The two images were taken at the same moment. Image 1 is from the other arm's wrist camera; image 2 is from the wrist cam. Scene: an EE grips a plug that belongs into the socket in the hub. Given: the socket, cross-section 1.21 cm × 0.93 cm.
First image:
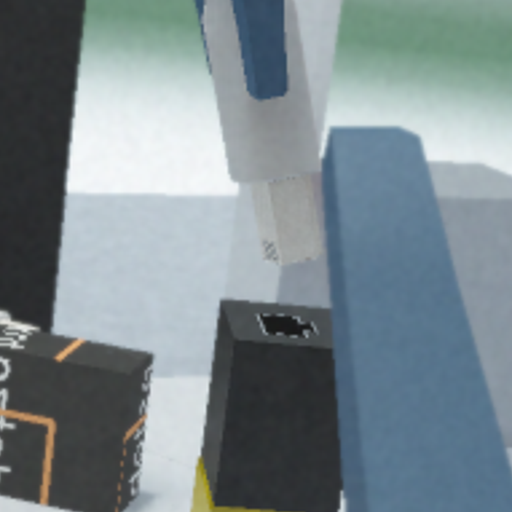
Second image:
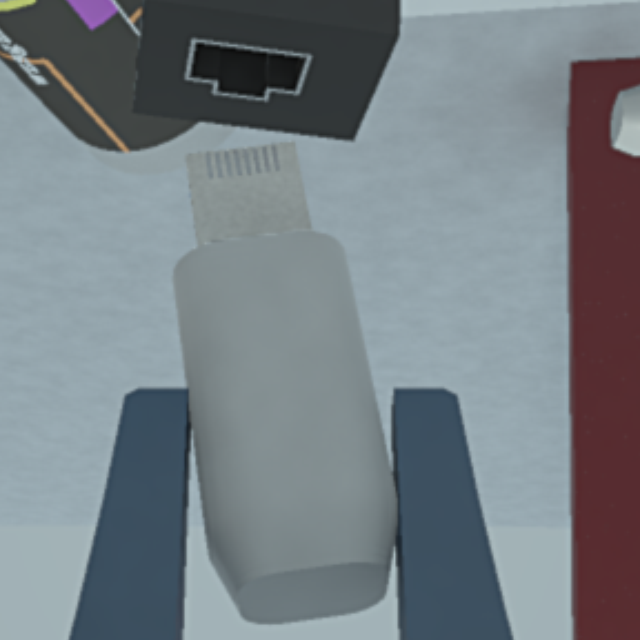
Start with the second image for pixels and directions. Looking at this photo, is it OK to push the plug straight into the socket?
Not yet. Tilt the plug's back end 10° left and 15° farther from the camera, pivoting on its tip. Turn it 10° clockwise, as seen from its back end. Then guide it straight in.
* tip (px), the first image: (289,259)
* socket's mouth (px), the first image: (281,325)
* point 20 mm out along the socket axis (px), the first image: (295,217)
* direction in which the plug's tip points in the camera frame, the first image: [0.18, 0.98, 0.11]
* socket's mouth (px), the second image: (247,67)
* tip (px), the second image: (241,167)
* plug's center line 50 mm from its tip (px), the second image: (312,588)
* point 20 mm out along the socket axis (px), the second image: (237,234)
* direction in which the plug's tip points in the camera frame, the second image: [-0.14, -0.86, 0.48]
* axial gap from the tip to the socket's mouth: 12.3 mm
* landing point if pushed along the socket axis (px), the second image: (247,66)
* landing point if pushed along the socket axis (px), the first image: (280,325)
